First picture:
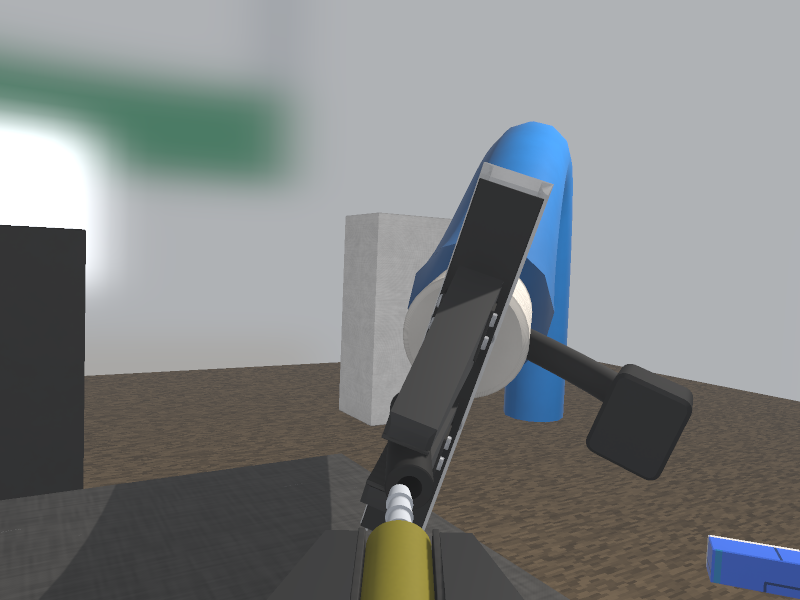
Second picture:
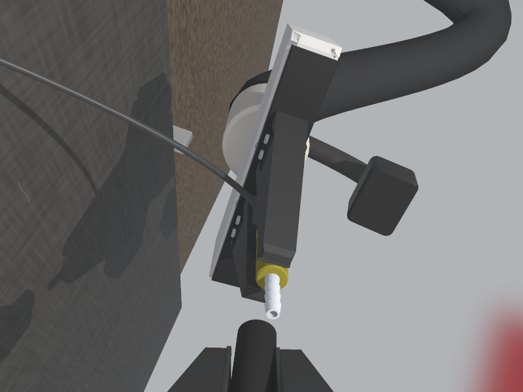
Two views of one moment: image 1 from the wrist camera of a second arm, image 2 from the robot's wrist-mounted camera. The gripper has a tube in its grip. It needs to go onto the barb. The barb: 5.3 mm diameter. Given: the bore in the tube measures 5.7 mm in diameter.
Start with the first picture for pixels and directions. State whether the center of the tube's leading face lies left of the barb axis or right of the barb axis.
right
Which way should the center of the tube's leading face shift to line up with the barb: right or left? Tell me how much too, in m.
left, 0.0020 m
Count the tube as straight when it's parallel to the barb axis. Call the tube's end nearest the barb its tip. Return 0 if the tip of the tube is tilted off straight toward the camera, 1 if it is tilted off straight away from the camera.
0
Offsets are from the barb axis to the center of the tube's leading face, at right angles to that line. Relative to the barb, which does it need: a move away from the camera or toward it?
toward
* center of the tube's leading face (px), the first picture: (409, 487)
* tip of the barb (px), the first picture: (399, 493)
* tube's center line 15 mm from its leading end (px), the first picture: (409, 456)
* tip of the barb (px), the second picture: (273, 314)
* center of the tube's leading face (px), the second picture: (257, 333)
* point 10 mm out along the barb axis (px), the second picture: (273, 339)
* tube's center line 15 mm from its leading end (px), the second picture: (253, 379)
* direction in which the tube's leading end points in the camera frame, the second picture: [0.05, -0.44, 0.90]
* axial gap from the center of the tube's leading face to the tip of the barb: 0.0114 m
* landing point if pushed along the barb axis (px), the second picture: (257, 304)
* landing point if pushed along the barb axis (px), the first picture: (409, 518)
